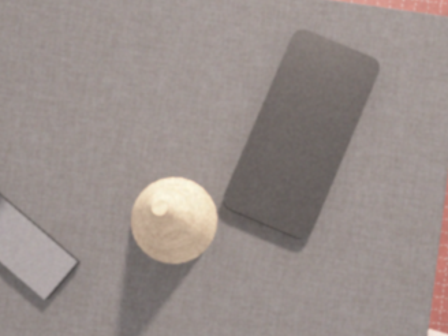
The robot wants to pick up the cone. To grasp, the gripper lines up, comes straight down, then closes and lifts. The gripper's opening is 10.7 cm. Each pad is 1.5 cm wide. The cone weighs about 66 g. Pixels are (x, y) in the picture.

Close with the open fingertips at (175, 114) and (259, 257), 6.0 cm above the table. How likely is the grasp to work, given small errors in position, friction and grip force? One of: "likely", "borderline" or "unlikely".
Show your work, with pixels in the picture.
Way in: clear.
Between the pads: nothing. They close 1.7 cm to the side of it.
Answer: unlikely
